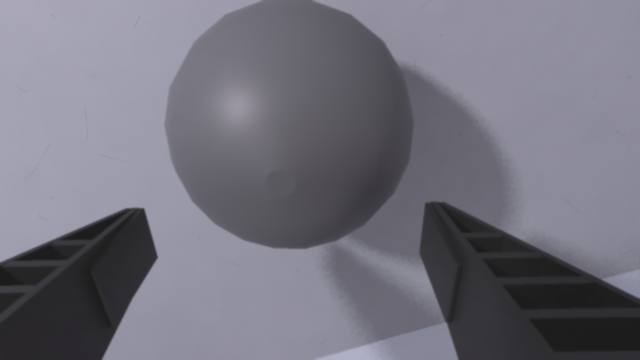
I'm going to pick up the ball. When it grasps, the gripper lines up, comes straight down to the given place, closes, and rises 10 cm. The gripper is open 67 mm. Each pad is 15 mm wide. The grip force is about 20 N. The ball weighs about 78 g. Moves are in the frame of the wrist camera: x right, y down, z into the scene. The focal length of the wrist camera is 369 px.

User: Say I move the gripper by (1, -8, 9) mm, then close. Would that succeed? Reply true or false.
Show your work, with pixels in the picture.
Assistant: Open fingertips: (170, 199) and (415, 195)
Their height above the table: 38 mm
Way in: clear.
The fingers overlap it by 23 mm from their tips.
Width at the pads: 56 mm
Once gripped, the pads press on it about 20° from head-on.
Weight: about 78 g
Center of mass: (292, 129), 17 mm horizontally from the middle of where it's gripped
The pads can hold that.
Answer: true
